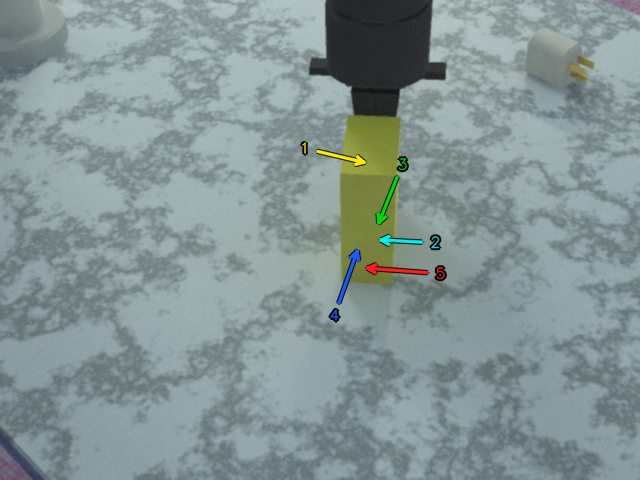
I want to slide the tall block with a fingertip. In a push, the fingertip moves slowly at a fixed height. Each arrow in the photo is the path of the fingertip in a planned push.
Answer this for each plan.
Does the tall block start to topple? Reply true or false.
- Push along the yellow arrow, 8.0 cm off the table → true
